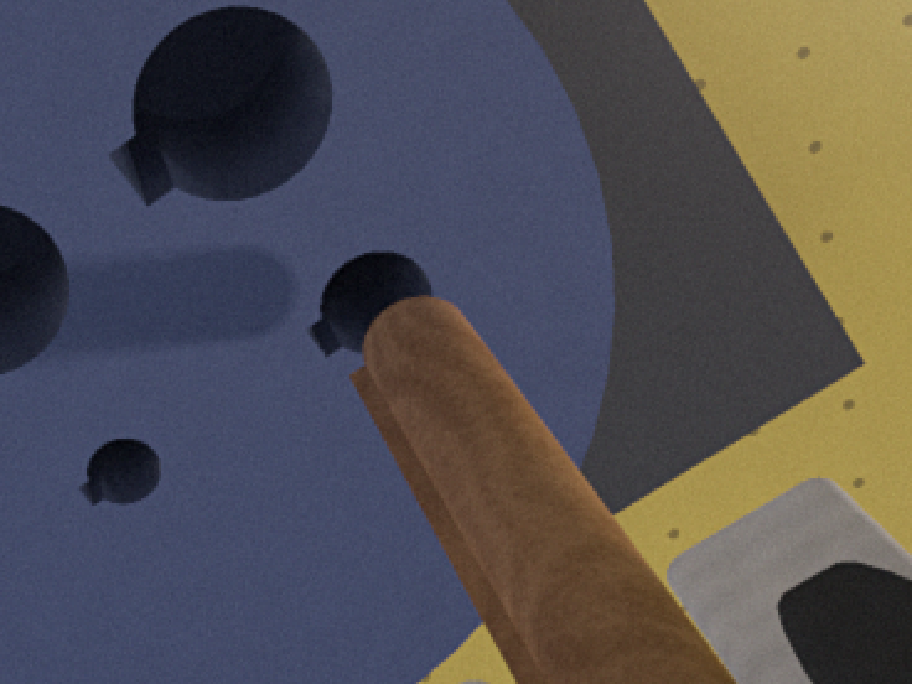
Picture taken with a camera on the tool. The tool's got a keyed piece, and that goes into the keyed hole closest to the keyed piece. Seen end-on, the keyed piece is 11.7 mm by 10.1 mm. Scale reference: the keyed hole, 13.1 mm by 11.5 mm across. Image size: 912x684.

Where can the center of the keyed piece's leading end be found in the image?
(416, 345)
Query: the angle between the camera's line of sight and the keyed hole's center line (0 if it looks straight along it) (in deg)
26.3 degrees
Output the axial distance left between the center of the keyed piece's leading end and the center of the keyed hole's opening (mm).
15.4 mm
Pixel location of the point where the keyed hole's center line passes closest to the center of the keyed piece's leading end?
(414, 365)
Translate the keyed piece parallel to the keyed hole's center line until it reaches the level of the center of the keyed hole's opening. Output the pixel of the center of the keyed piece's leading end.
(377, 284)
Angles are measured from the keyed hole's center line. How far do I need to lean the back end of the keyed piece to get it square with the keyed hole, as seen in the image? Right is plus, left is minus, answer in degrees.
-1.8°
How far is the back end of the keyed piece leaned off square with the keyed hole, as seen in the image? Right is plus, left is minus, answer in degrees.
1.8°
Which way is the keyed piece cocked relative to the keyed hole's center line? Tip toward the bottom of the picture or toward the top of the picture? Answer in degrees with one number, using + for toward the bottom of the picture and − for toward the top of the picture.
-2.3
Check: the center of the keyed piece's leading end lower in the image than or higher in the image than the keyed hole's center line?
Higher
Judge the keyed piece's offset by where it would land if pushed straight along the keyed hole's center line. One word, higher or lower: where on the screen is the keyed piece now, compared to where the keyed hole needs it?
higher
